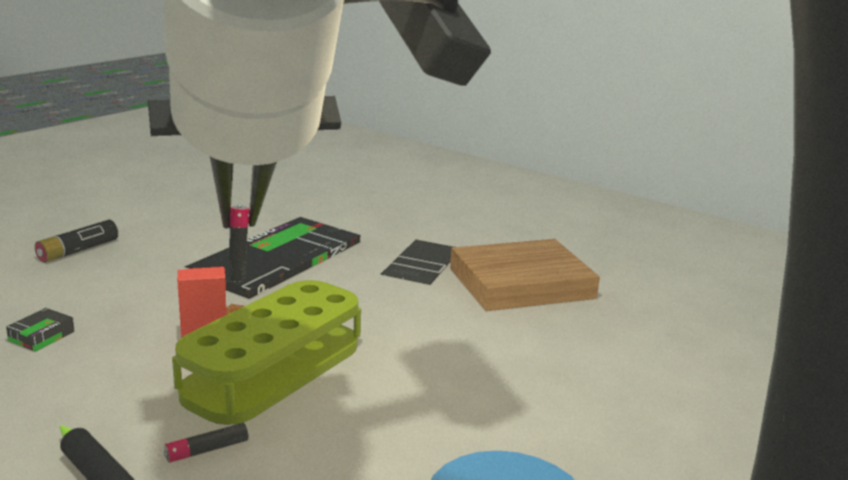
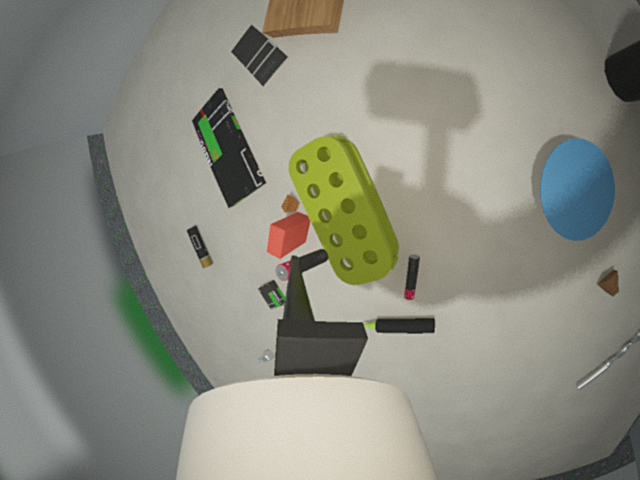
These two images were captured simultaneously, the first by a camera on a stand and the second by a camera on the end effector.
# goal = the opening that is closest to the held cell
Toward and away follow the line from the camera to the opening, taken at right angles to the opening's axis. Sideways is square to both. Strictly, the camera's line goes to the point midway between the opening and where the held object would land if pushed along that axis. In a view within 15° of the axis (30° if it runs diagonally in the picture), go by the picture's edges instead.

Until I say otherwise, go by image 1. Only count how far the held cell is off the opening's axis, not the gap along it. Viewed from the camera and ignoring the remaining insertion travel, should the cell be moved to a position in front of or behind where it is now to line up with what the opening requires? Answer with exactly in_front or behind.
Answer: behind

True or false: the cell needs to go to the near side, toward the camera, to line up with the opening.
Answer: False

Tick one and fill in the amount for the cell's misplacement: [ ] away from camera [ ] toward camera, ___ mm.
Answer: Toward camera, 3.7 mm

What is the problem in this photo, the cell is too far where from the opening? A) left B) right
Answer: B

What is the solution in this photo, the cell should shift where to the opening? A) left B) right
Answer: A

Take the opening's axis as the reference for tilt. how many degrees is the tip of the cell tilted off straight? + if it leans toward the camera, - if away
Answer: +9.0°

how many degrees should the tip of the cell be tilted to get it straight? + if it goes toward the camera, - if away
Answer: -9.0°

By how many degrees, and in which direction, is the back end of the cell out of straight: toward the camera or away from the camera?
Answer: 9.0°, away from the camera

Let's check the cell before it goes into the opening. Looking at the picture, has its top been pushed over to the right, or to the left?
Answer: Right

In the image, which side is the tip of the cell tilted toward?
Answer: Left
